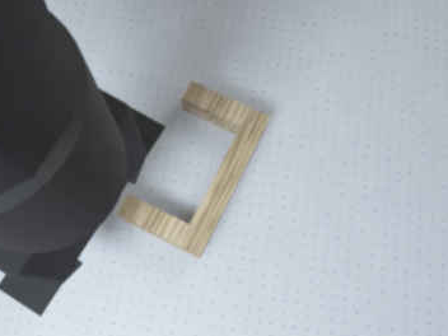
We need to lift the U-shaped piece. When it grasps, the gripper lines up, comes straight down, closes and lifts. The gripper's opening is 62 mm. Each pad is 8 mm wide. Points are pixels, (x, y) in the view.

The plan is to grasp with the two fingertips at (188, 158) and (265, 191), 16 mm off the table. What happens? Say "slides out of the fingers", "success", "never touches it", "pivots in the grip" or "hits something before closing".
success
